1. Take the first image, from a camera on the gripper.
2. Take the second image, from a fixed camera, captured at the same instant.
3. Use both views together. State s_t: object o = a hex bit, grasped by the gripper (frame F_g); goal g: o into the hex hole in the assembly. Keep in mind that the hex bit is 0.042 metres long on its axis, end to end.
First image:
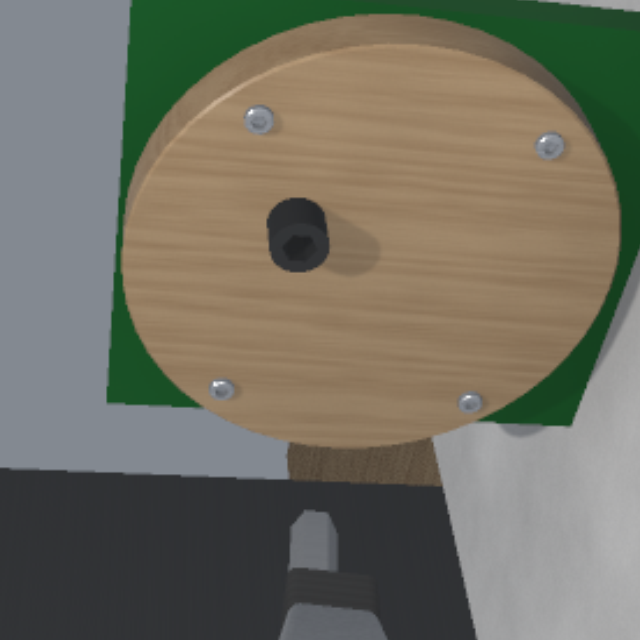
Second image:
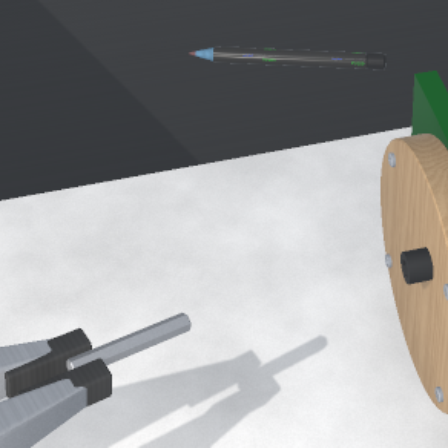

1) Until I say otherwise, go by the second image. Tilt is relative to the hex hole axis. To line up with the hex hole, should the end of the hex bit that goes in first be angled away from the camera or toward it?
toward

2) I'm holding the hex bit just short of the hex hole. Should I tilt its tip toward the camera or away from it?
Toward the camera.

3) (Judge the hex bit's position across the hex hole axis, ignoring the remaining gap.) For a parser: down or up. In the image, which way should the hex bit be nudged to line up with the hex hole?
up

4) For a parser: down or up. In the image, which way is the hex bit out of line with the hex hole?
down

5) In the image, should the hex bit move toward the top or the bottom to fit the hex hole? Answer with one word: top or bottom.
top

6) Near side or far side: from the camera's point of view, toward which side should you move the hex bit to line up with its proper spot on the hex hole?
Far side

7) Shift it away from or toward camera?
Away

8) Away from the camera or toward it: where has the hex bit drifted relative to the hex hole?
Toward it

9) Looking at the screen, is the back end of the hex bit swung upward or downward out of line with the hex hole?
downward

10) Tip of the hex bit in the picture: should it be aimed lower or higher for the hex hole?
lower
